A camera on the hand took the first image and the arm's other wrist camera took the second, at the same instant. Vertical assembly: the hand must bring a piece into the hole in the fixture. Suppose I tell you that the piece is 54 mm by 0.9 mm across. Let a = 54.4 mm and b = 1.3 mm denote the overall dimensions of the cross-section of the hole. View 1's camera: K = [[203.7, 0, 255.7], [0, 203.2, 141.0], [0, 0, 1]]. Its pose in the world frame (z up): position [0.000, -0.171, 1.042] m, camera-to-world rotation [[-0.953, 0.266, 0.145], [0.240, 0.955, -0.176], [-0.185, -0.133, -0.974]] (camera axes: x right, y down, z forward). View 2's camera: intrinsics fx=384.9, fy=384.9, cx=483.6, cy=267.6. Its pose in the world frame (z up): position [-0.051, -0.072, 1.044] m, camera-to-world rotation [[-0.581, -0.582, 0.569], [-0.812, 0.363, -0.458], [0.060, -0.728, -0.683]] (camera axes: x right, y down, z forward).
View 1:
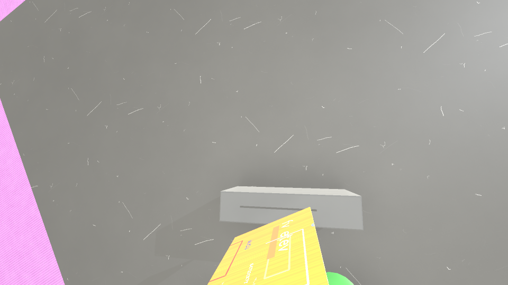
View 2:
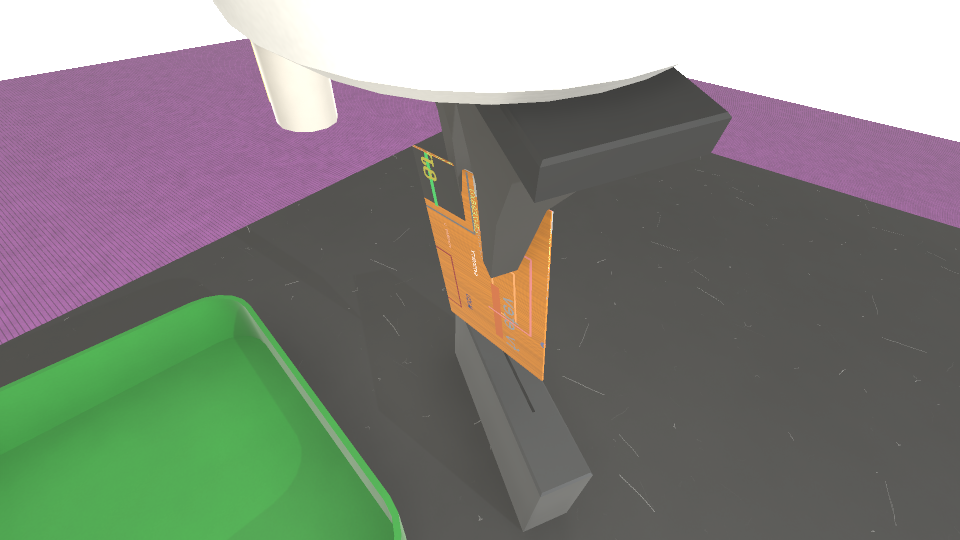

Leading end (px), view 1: (271, 223)
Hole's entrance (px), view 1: (277, 208)
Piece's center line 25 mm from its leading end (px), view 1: (266, 242)
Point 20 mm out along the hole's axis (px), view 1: (274, 214)
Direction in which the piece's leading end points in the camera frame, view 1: [0.18, -0.02, 0.98]
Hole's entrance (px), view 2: (507, 358)
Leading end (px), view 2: (493, 342)
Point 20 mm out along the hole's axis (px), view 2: (512, 332)
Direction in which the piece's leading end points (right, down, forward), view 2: [0.08, 0.68, 0.72]
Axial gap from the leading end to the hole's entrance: 12.2 mm
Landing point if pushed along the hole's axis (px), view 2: (491, 358)
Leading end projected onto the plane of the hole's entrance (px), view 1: (273, 218)
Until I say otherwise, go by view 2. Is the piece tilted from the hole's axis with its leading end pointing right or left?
Right
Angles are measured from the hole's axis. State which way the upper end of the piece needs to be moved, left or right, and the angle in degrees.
Right, 8 degrees
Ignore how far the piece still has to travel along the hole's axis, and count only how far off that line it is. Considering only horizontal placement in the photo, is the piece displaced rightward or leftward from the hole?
It's displaced leftward.
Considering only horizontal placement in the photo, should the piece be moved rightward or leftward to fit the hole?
It should be moved rightward.
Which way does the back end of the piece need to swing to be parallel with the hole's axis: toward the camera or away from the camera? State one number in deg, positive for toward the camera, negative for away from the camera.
-5
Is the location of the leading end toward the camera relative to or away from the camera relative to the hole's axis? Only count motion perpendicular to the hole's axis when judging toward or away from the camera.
Toward
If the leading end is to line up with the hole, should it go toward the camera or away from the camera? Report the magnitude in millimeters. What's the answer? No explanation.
1.3 mm away
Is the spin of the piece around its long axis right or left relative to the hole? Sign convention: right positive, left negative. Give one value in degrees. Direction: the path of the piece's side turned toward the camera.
25
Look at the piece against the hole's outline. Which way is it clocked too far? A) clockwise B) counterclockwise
B
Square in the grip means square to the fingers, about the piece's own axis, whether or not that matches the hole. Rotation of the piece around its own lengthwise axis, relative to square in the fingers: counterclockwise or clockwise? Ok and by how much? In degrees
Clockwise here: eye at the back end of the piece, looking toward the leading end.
26 degrees counterclockwise
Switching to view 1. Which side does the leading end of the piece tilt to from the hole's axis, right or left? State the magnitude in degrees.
0 degrees
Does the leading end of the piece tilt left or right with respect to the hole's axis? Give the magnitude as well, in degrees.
0 degrees
